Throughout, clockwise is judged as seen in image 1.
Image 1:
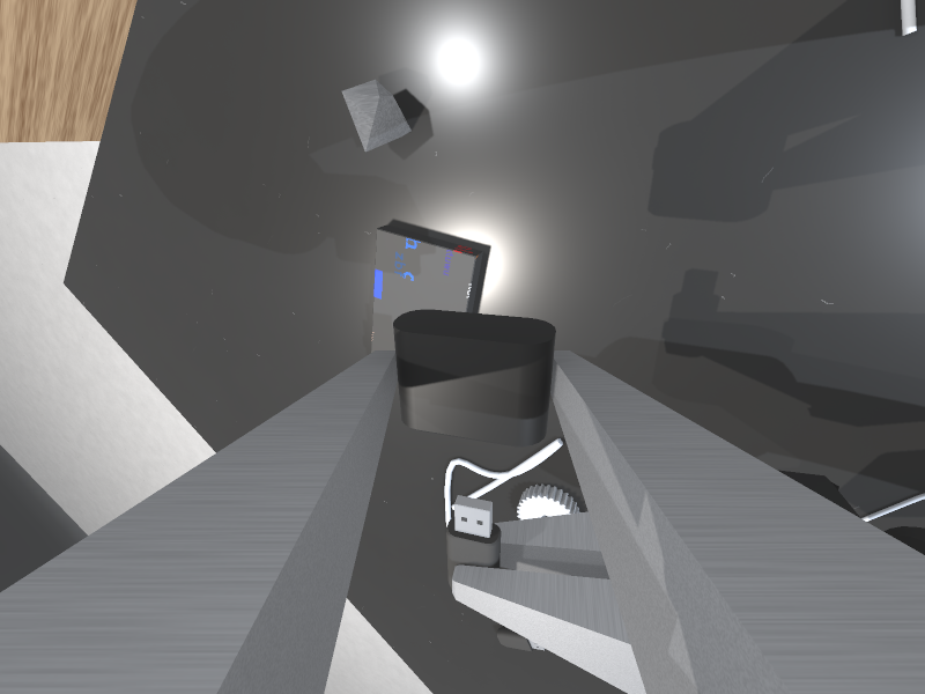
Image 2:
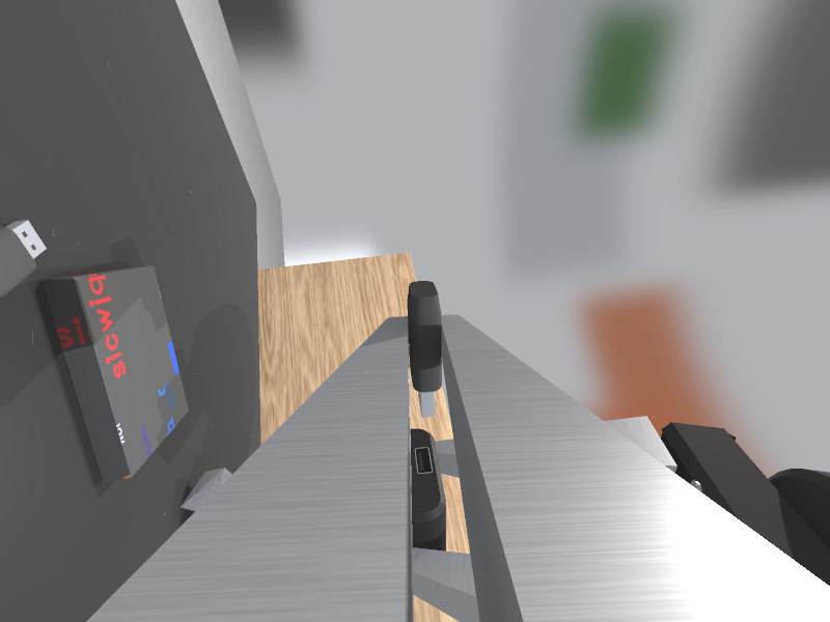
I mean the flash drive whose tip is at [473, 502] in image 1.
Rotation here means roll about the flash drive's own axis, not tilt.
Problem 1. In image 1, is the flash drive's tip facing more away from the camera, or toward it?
Toward

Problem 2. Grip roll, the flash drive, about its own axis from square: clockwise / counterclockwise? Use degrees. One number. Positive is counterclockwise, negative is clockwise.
-4
